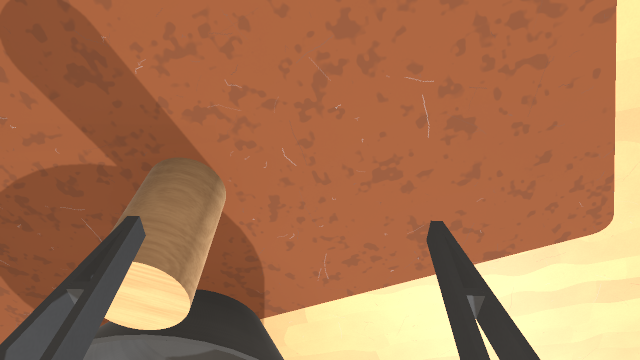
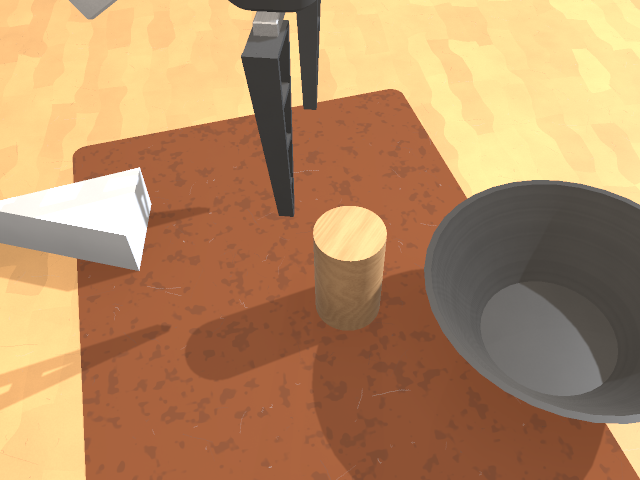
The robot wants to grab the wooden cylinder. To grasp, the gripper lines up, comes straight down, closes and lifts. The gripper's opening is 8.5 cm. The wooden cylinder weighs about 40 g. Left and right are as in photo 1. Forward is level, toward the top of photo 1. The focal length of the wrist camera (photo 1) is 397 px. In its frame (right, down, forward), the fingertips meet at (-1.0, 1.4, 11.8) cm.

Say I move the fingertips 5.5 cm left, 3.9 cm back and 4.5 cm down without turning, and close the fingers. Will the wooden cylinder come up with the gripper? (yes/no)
yes

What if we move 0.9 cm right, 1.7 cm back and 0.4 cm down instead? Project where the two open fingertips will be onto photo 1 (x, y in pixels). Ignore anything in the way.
(187, 256) and (445, 261)
